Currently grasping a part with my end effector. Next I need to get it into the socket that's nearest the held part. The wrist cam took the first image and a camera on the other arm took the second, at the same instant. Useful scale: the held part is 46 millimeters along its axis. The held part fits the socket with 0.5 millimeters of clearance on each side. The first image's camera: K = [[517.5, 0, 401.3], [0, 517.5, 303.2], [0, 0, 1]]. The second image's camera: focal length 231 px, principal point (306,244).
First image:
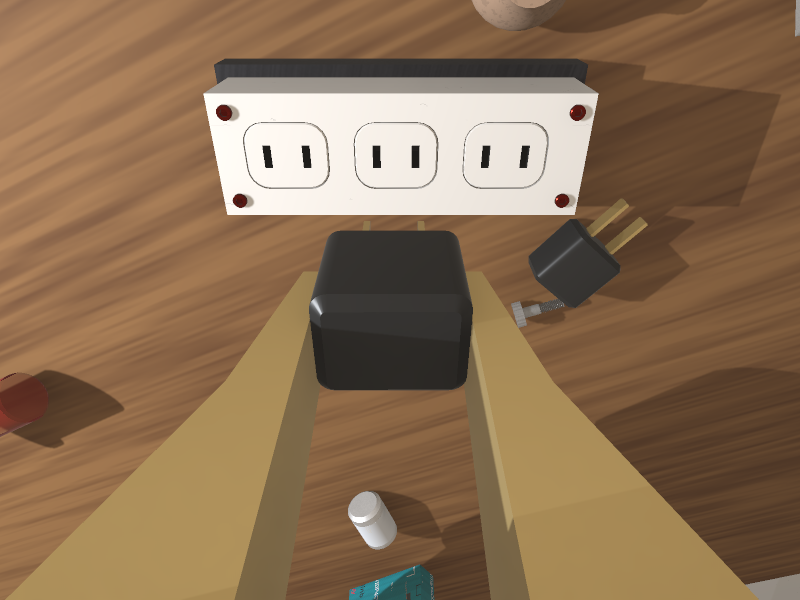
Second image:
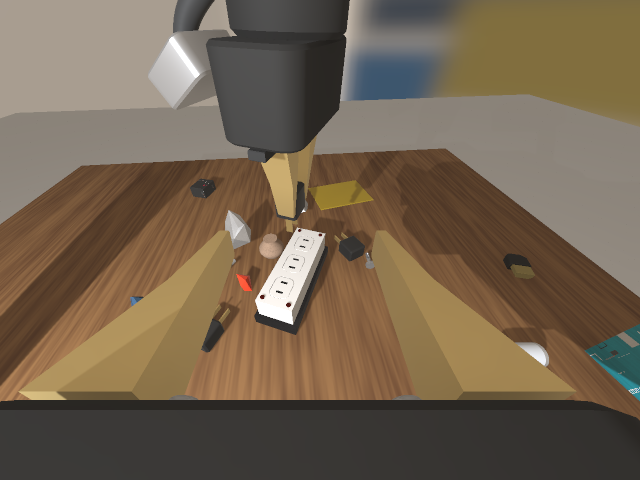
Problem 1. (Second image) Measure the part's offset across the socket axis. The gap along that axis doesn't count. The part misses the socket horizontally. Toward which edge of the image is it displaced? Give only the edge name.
right
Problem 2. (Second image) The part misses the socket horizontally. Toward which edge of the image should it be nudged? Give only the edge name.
left
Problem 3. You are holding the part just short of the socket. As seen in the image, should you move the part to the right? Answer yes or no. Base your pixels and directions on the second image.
No
